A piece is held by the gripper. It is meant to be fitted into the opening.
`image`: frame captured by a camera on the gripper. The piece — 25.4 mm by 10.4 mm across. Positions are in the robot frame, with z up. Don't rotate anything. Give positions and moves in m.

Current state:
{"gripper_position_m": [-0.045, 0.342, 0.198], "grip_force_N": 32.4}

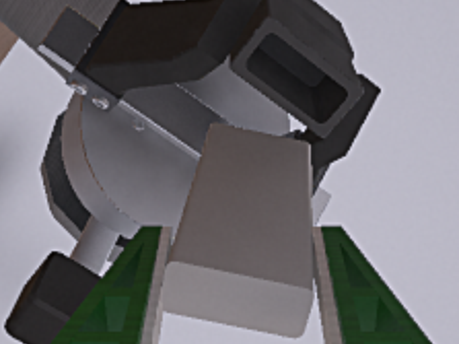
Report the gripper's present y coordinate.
0.342
